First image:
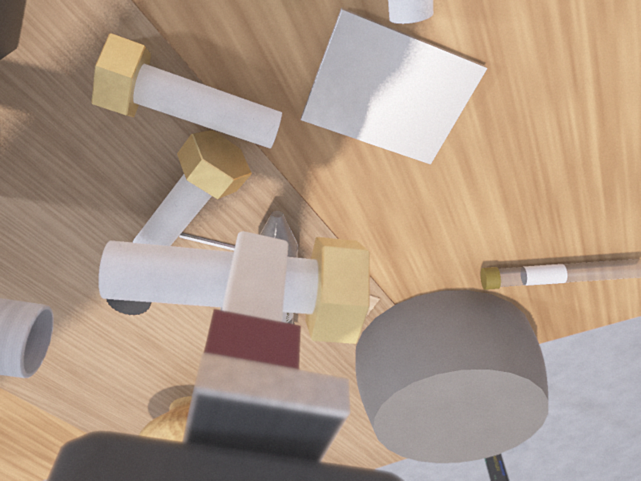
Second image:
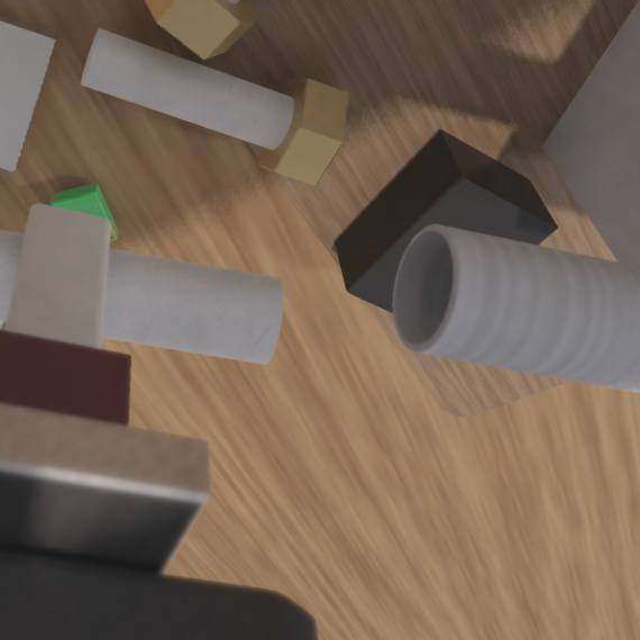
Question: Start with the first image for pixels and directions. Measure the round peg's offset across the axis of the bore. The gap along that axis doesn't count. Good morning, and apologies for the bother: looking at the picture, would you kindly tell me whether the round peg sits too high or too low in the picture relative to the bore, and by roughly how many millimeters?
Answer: Too high, by 24.3 mm

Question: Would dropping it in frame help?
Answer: Yes

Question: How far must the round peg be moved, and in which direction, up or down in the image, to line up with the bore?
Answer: 24.3 mm down

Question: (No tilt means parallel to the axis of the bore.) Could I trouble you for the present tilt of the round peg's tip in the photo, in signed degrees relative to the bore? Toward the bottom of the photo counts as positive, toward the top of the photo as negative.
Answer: +5°

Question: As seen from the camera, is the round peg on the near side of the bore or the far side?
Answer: near

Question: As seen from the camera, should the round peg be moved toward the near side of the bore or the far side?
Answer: far
